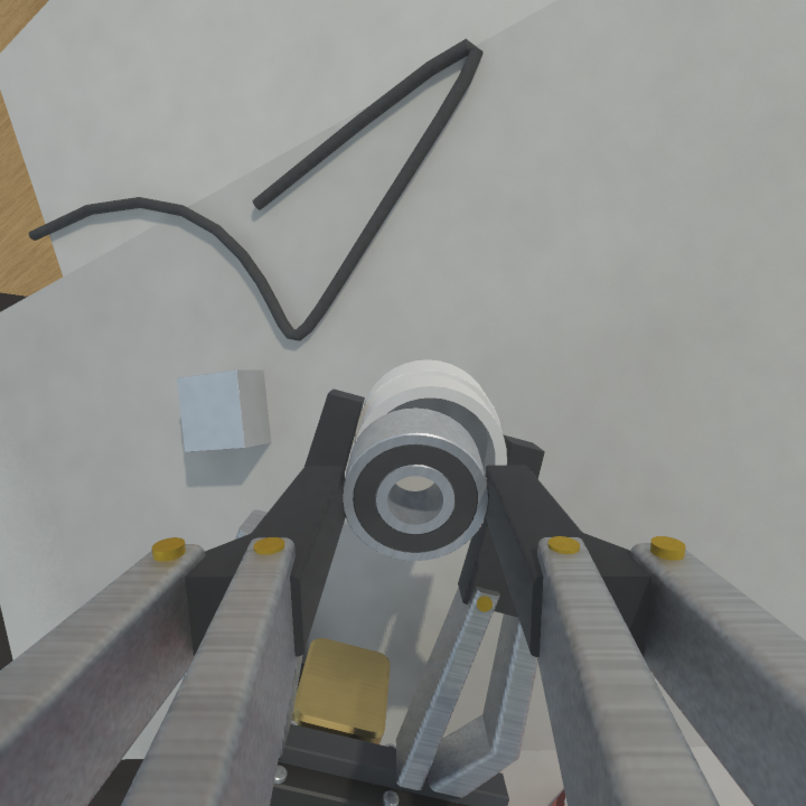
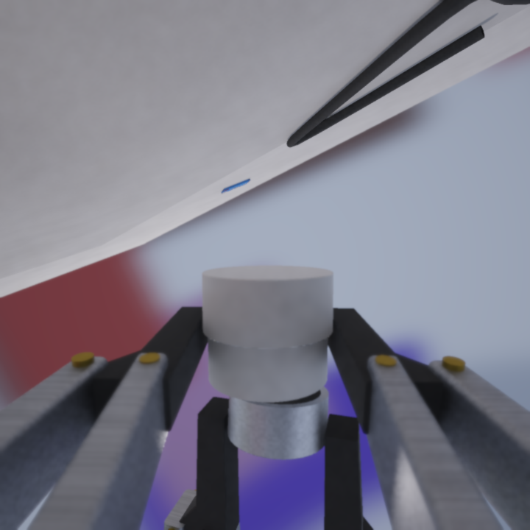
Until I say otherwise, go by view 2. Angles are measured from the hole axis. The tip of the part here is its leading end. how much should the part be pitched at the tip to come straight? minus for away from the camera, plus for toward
+7°

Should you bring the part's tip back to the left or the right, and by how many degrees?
The left, 2°

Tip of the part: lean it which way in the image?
Left

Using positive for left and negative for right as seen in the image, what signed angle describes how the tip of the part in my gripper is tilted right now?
-2°

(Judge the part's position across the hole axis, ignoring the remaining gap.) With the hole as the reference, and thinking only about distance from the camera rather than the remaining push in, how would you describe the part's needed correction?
Further from the camera

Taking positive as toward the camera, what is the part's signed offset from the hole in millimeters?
+1.4 mm

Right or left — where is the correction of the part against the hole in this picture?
Left

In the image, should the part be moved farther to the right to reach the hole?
No

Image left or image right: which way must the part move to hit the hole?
Image left
